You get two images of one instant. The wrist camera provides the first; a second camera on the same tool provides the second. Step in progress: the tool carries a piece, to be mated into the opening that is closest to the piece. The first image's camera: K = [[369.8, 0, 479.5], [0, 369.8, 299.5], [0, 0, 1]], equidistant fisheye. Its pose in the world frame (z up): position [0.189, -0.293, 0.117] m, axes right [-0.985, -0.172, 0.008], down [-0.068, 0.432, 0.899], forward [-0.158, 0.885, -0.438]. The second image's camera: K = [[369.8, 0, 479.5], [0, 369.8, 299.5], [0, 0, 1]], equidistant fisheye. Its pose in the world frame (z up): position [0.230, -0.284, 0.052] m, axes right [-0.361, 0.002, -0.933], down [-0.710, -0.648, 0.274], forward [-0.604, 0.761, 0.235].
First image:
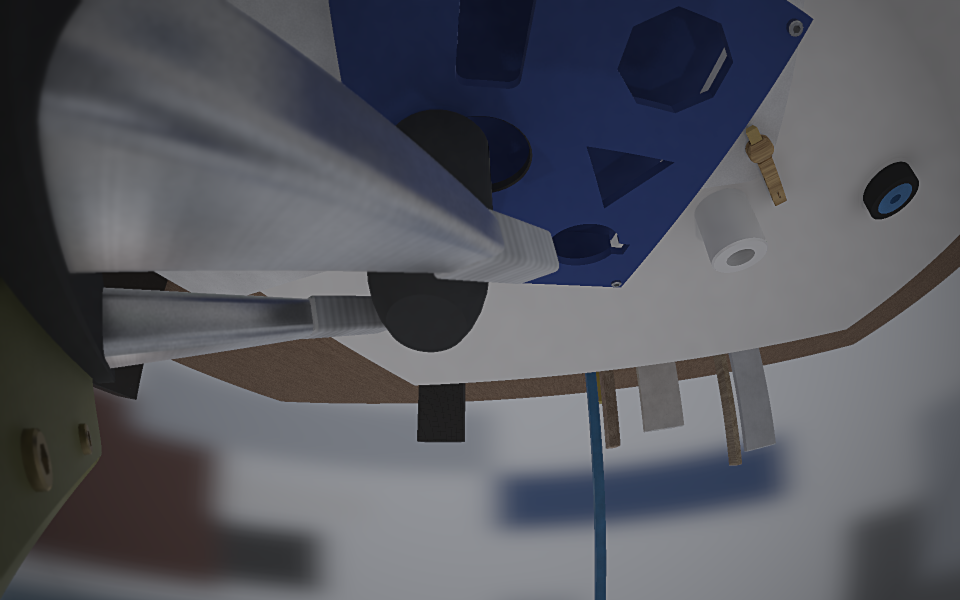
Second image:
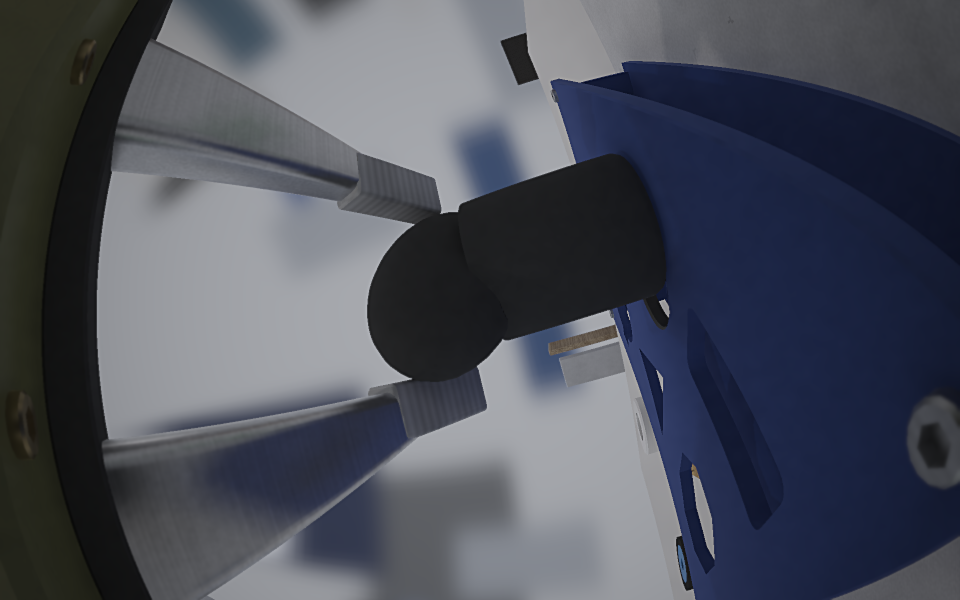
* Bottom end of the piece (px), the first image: x=437, y=149
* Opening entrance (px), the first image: x=478, y=158
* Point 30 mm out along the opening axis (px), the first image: x=479, y=239
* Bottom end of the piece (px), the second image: x=637, y=222
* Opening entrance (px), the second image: x=643, y=261
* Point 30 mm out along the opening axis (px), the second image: x=518, y=297
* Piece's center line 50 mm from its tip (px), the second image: x=412, y=296
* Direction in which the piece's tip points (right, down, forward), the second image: [0.93, -0.29, -0.23]
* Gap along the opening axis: 0.8 mm
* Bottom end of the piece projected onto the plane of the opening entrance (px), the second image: x=641, y=221
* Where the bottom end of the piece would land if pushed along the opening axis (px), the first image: x=437, y=147

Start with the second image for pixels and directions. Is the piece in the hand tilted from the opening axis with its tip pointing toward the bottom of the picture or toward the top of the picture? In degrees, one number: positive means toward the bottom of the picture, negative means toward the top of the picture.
-1

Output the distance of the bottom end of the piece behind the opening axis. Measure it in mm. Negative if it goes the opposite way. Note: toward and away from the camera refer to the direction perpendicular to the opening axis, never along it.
-9.8
